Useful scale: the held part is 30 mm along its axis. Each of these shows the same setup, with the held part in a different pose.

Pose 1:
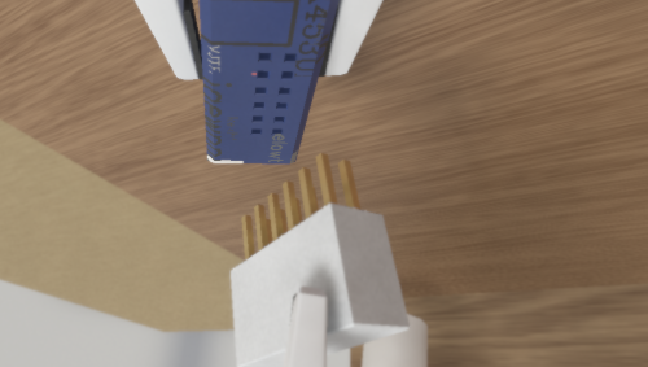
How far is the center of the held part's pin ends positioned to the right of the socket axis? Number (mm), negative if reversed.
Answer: 2.8

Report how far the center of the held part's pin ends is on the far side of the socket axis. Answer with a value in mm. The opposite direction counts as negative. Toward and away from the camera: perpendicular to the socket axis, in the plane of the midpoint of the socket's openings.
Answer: -0.8

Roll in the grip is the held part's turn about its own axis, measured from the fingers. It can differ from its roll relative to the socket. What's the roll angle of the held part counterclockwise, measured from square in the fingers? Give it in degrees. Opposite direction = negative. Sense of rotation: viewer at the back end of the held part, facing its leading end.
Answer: -28
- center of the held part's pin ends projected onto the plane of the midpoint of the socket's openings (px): (284, 95)

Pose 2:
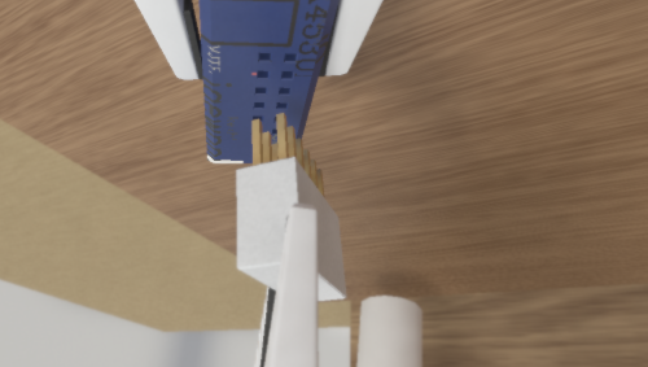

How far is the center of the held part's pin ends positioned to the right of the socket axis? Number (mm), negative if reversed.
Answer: 3.4

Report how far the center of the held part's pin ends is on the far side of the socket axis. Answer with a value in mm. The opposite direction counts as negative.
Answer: 3.9

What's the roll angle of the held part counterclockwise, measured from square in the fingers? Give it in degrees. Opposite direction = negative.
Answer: 26
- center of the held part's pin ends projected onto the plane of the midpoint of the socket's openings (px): (287, 109)

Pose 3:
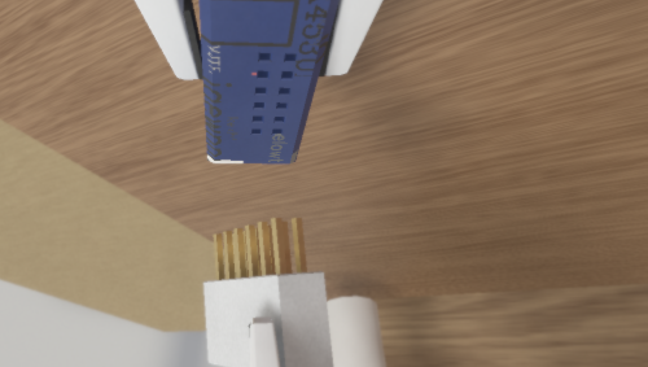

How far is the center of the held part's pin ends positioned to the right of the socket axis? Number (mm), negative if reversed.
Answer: -5.1

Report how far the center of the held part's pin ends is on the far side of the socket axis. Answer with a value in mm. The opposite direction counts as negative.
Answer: 14.9
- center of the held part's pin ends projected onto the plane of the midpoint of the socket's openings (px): (251, 137)

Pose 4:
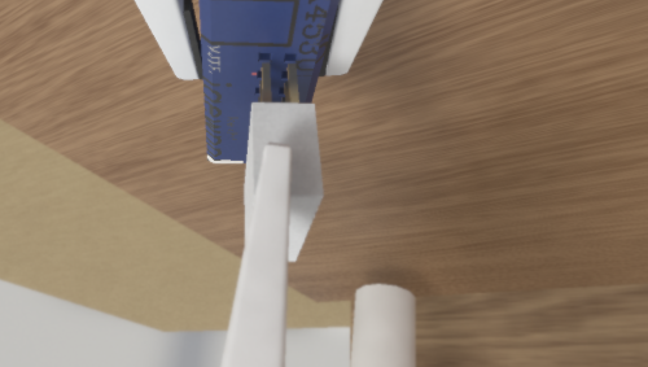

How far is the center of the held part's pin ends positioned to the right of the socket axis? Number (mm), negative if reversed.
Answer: 0.0

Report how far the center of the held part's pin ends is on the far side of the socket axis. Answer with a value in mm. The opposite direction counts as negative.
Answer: 0.0

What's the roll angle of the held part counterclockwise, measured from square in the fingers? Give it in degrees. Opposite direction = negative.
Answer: 0
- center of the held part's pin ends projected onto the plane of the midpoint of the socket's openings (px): (272, 99)

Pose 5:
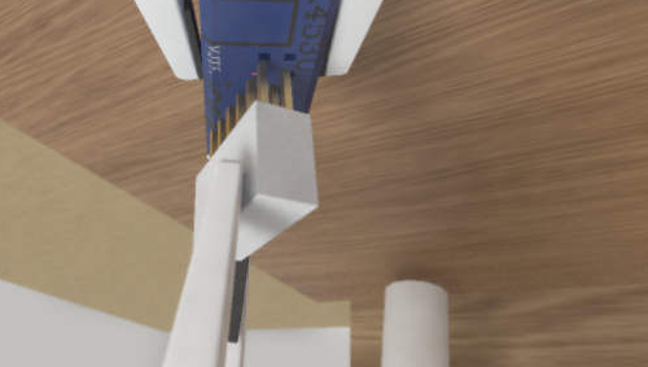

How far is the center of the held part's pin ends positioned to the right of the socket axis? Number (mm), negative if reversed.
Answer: -5.6

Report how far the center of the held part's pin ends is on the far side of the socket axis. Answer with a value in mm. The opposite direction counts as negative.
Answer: -0.6

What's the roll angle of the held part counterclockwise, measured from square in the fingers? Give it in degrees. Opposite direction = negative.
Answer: -28
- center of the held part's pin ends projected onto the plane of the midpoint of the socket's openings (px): (246, 98)

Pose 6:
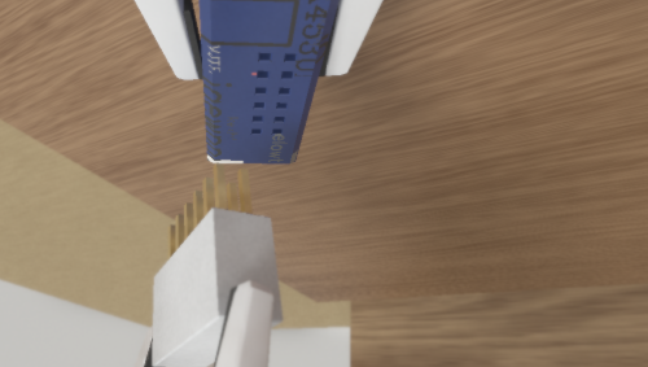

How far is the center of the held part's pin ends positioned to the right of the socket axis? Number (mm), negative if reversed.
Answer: -14.6

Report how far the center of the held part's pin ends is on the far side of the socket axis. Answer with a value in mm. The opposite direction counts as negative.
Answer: 5.9

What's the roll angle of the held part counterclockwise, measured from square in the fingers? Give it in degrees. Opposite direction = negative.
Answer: 1
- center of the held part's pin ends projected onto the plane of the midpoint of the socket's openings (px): (207, 115)

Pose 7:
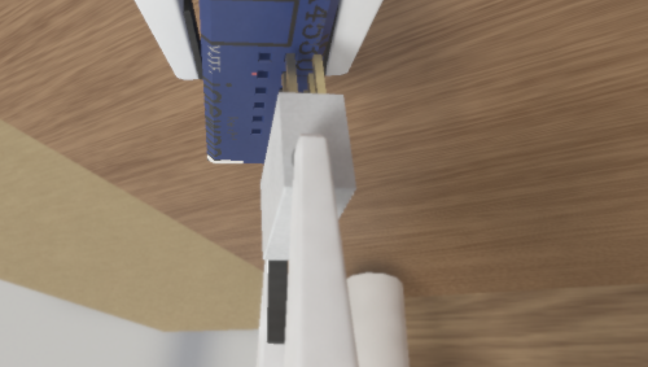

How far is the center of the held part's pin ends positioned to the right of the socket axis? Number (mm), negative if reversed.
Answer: 4.4

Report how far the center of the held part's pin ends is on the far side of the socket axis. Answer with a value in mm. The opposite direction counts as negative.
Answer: -2.7

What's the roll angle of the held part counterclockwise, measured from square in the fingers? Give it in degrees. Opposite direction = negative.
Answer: 0
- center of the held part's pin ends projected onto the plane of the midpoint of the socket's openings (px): (291, 89)

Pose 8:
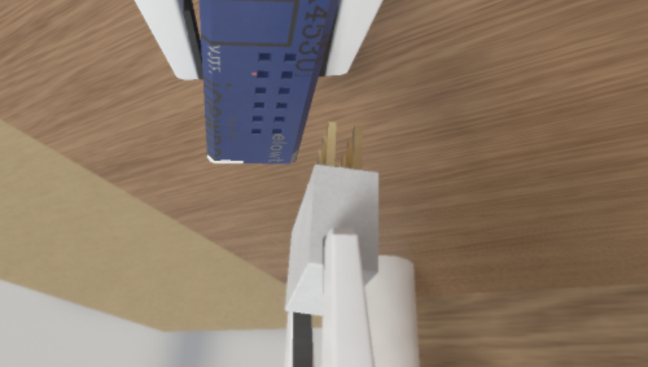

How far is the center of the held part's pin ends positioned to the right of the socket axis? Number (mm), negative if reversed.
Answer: 11.7

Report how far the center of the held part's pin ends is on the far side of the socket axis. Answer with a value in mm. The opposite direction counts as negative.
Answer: 6.7

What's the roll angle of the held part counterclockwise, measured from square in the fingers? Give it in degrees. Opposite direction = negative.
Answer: 1
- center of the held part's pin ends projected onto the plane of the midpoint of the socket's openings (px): (325, 112)
